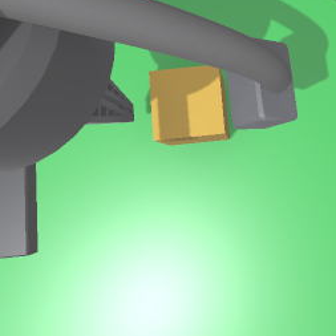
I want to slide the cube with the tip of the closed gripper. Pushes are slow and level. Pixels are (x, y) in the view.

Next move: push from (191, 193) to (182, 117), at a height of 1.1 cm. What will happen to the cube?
It slides, and turns clockwise by about 20° (seen from above).
